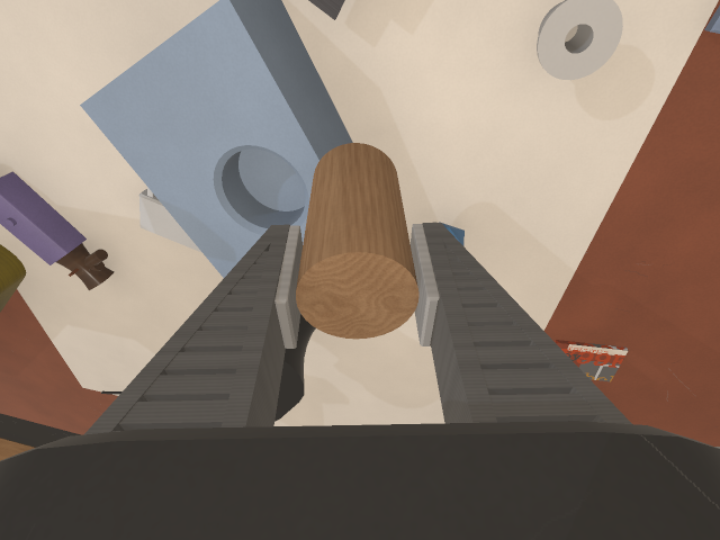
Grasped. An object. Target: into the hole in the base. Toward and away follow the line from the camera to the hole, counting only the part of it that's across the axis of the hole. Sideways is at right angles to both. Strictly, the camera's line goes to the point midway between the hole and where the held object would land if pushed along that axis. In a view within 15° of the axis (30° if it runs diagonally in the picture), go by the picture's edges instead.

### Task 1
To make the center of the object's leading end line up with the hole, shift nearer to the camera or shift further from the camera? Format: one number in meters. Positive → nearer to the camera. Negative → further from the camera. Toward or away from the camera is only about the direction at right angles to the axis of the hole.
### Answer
-0.0276

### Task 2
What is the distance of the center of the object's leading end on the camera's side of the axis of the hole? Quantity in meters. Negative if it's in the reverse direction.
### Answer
0.0276

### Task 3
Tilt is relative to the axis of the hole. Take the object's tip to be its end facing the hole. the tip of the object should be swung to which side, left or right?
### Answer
right
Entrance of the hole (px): (261,194)
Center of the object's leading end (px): (355,183)
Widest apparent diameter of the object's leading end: 85 px
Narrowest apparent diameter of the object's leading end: 76 px
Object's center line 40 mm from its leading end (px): (357,271)
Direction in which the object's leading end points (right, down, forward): [-0.02, -0.66, 0.75]
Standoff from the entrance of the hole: 0.0054 m
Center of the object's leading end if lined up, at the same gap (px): (254,201)
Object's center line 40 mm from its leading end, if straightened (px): (318,262)
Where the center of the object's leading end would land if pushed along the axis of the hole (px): (359,176)
